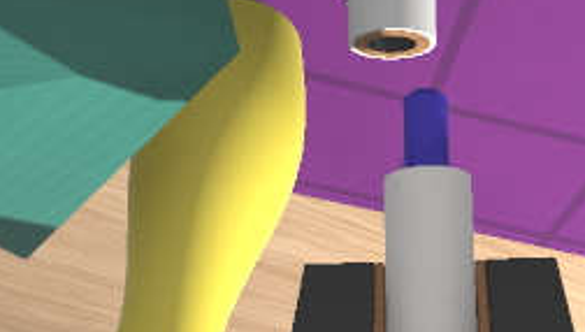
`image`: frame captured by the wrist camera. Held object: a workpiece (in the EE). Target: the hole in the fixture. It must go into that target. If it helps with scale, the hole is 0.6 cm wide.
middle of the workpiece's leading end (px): (425, 94)
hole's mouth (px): (392, 44)
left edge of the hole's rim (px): (367, 45)
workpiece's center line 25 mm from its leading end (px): (430, 293)
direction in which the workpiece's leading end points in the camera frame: [-0.02, -0.98, 0.18]
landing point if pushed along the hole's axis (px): (423, 45)
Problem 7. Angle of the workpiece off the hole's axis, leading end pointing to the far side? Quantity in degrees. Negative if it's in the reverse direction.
7
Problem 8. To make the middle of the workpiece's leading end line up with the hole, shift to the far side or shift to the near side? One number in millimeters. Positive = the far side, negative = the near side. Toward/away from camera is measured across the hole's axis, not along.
-1
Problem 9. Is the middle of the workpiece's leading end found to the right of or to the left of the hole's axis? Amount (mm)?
right, 4 mm
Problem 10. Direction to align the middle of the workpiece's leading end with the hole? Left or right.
left
